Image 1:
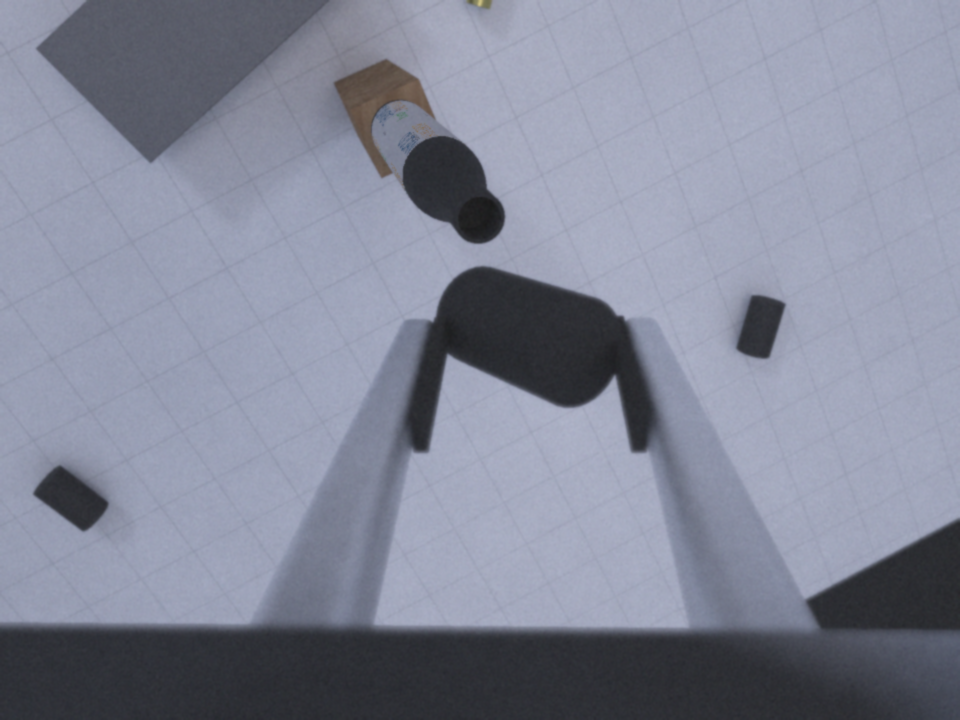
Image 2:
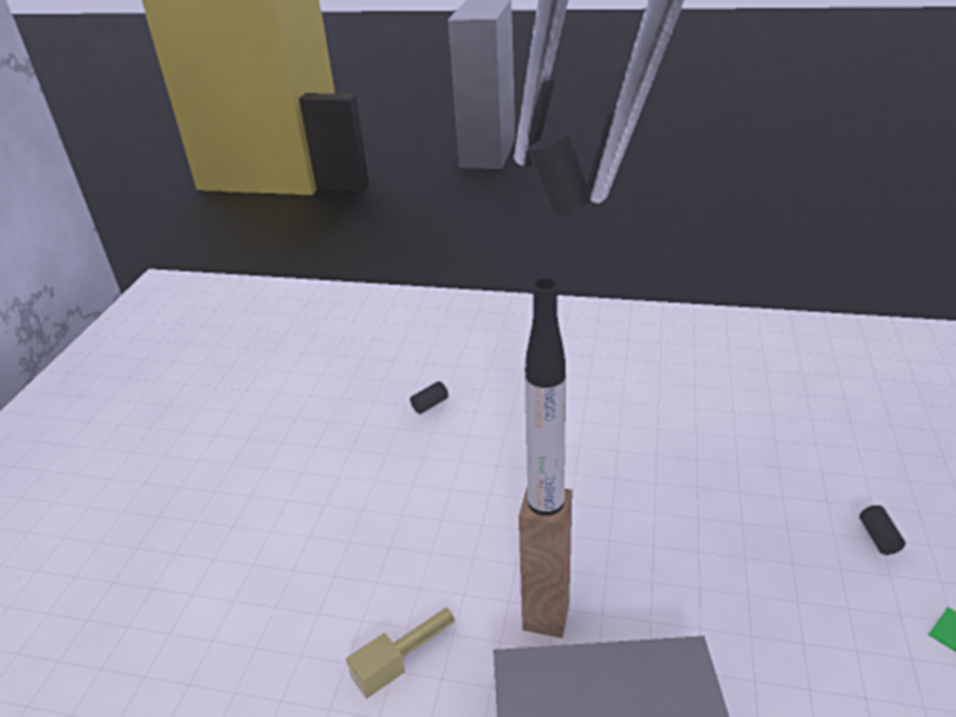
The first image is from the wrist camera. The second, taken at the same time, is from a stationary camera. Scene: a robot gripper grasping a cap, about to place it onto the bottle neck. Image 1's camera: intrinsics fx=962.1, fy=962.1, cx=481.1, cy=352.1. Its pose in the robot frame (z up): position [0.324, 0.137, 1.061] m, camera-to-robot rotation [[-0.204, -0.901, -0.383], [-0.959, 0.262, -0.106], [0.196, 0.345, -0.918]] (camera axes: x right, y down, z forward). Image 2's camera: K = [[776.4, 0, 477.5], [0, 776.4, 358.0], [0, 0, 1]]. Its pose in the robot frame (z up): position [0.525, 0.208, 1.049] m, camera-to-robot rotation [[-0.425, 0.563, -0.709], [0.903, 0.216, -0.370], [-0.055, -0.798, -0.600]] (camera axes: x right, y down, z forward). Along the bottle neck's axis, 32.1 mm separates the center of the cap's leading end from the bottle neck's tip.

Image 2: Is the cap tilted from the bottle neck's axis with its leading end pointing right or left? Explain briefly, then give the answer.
Leading end at (571, 206)
20 mm back along its center line: (553, 156)
If it were straight, that would be at (572, 155)
The difference has a component of 19.0 px left
At about 2.77 px/mm, that's 19.0 / 2.77 = 6.9 mm
Its back end leans asin(6.9 / 20) = 20° that way, so its leading end points right
=> right
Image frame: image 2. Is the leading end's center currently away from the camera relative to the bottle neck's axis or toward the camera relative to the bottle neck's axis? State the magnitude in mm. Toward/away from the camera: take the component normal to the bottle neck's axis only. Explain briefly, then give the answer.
Image 2: leading end at (571, 206), bottle neck at (545, 284)
Image 1: leading end at (477, 315), bottle neck at (479, 218)
Let g be the gap along the axis, d the offset away from image 2's camera, and s the offset to the right in image 2
s ≈ 10.1 mm
In image 2 it looks 29.1 mm out along the axis: 0.85 g + 0.52 d - 0.01 s = 29.1
In image 1 it looks 11.2 mm out along the axis: 0.29 g + 0.95 d - 0.14 s = 11.2
Solving: g = 32.3 mm, d = 3.4 mm
=> 3.4 mm away
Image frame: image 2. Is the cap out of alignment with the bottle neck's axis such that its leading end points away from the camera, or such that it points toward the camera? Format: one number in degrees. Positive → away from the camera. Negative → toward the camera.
-8
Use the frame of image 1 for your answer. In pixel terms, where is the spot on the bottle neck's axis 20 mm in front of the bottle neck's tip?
(502, 244)
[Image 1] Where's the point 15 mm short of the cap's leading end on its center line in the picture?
(532, 335)
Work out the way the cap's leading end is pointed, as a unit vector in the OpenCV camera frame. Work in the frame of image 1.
[-0.54, -0.23, 0.81]
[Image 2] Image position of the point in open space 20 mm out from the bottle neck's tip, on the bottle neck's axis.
(545, 239)
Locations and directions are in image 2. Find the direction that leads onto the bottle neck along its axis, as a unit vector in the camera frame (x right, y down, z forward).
[0.05, 0.80, 0.60]
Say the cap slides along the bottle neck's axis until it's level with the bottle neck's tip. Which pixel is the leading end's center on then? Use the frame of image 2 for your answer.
(570, 279)
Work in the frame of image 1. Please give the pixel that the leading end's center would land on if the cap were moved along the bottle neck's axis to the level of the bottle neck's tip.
(445, 262)
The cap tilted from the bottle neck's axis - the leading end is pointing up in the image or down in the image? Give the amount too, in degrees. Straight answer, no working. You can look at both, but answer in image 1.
4 degrees down
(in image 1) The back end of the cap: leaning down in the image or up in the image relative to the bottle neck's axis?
up
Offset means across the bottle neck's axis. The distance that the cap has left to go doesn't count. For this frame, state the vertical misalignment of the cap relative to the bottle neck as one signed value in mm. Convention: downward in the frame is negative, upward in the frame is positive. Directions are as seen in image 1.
-8.3 mm
